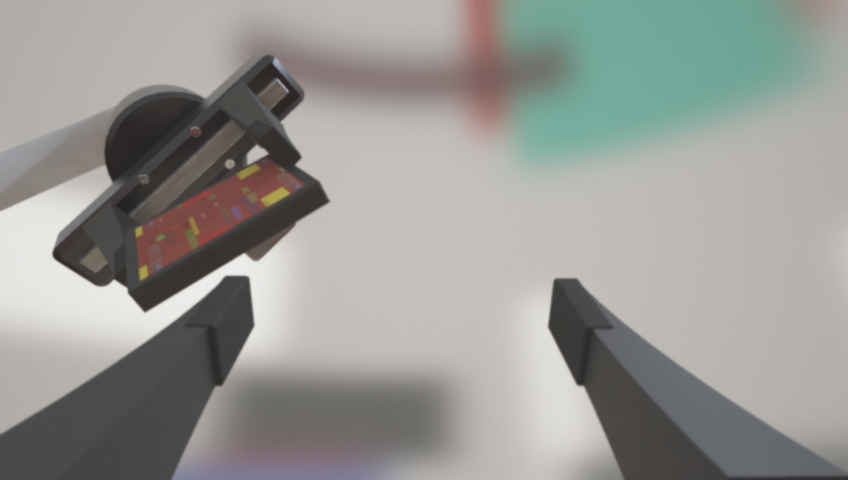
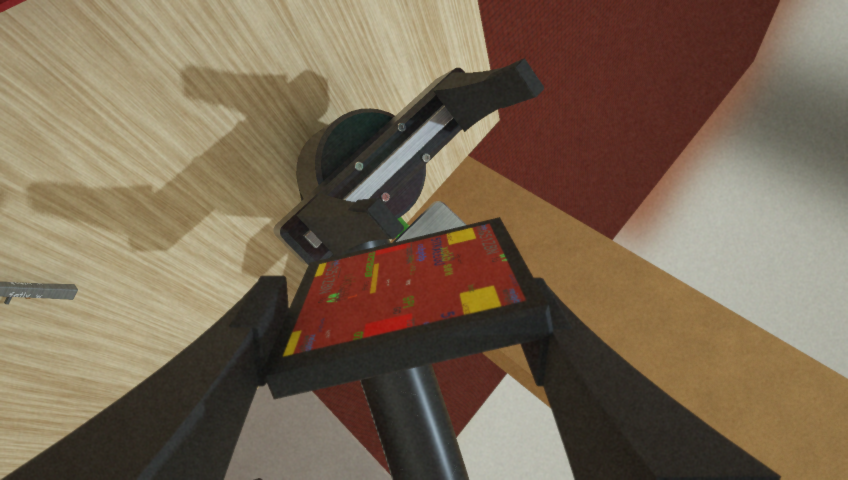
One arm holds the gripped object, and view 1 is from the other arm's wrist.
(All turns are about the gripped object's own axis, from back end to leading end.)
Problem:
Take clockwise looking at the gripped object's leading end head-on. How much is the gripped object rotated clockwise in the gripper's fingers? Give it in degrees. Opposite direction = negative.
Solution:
15
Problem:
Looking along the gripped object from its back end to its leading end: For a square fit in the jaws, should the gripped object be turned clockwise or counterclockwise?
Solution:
clockwise
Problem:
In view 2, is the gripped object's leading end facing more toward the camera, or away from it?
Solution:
away
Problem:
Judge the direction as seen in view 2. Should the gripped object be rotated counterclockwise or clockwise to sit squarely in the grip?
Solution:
clockwise
